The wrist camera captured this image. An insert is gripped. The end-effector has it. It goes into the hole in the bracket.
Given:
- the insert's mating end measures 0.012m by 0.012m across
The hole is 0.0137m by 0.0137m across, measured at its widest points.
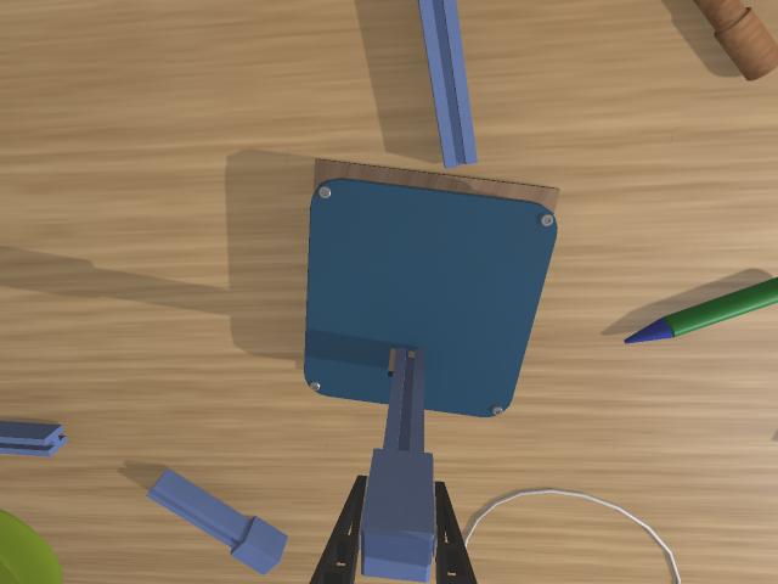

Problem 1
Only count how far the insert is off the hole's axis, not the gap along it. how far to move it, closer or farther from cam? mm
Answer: farther, 3 mm
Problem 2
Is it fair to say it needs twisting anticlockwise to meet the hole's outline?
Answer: No
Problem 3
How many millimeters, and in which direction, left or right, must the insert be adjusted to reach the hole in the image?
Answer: 2 mm, left
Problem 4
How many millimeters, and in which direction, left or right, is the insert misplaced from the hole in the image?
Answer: 2 mm, right
